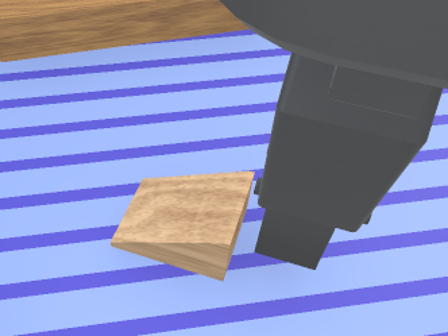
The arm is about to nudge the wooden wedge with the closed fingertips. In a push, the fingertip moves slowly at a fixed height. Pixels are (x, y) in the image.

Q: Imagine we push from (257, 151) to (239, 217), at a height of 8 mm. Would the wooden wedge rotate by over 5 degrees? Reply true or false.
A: true
